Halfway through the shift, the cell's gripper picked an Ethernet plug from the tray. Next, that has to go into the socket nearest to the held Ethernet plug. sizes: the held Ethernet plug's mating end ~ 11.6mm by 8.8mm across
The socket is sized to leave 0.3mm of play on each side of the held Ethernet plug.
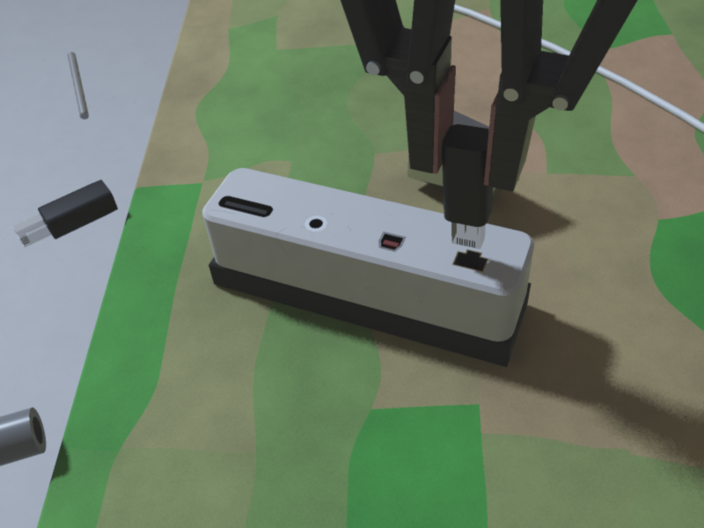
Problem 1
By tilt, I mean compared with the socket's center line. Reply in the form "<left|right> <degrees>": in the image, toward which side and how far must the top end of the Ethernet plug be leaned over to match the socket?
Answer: right 3
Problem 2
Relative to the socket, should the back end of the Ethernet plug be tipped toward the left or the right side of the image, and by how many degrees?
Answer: Toward the right side, 3 degrees
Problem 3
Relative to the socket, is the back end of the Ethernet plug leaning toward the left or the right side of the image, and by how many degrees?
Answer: Toward the left side, 3 degrees
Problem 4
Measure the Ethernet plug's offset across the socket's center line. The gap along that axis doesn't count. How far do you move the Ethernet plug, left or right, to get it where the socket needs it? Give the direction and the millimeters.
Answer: 1.4 mm right
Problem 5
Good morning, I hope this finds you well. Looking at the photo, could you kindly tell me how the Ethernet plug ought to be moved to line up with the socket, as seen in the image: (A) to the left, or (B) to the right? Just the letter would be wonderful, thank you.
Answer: B
